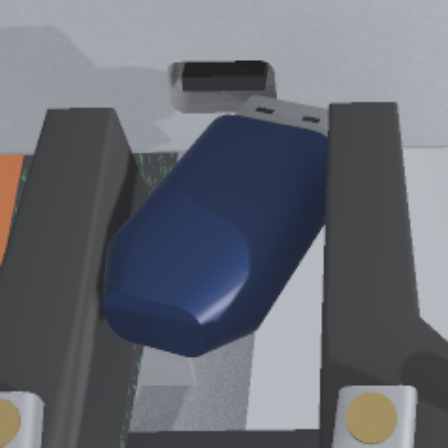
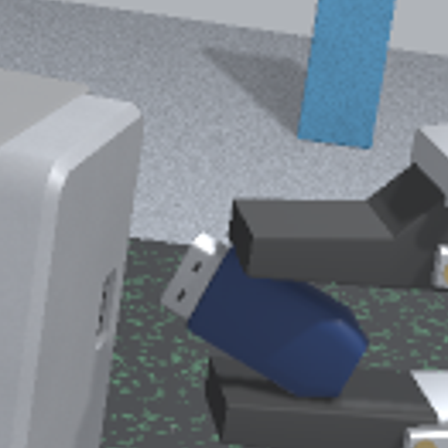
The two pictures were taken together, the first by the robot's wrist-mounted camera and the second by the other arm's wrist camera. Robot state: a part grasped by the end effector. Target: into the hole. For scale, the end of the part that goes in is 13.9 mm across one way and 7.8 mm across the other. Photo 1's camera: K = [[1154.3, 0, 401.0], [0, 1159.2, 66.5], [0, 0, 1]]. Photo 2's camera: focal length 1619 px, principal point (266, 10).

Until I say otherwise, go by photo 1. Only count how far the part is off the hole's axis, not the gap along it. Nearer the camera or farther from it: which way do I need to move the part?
Farther from it.
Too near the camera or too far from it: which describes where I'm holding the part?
Too near the camera.
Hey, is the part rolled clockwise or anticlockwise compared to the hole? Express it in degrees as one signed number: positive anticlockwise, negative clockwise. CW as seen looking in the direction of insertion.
0
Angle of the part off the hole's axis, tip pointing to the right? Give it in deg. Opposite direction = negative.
20
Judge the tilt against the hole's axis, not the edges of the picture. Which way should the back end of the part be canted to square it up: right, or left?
It should be canted right.
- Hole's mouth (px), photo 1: (222, 87)
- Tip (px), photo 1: (300, 128)
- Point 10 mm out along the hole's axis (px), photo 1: (212, 131)
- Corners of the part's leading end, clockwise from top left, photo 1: (246, 92), (350, 111), (353, 164), (252, 143)
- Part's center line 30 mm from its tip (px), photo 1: (182, 286)
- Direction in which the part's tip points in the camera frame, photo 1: [0.34, -0.51, 0.79]
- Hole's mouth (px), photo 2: (106, 308)
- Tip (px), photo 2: (180, 266)
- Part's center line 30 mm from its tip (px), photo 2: (324, 352)
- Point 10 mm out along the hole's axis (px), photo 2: (158, 319)
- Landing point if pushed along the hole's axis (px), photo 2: (111, 252)
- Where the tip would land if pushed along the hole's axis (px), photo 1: (307, 70)
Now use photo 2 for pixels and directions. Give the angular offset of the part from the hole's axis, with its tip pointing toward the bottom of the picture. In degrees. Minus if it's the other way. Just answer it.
-19
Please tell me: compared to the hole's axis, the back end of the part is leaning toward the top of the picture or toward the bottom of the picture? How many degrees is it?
Down, 19 deg
